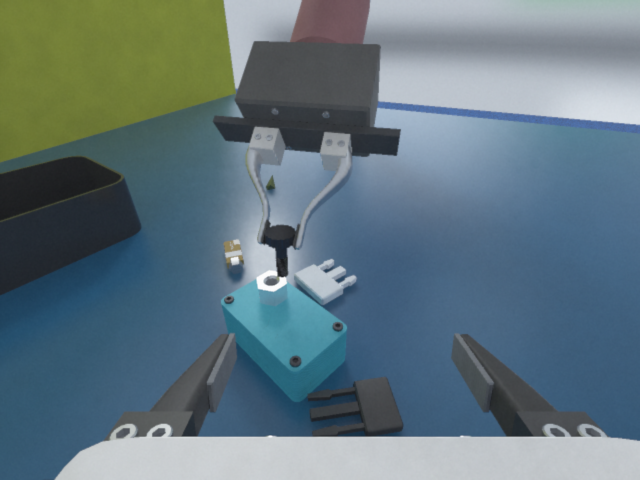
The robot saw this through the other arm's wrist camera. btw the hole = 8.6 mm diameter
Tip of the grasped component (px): (282, 274)
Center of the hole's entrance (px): (271, 280)
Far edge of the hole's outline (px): (271, 276)
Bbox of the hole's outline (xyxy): [265, 276, 277, 284]
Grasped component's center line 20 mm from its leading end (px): (281, 249)
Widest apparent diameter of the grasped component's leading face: 12 px
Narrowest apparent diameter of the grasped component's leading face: 7 px
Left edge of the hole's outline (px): (265, 281)
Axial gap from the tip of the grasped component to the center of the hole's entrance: 6.3 mm
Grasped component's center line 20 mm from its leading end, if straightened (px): (280, 250)
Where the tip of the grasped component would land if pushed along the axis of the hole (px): (283, 281)
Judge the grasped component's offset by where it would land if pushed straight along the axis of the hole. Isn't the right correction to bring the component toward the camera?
No
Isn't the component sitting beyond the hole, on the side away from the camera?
No
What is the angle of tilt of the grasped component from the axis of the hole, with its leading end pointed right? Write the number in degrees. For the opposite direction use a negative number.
-1.6
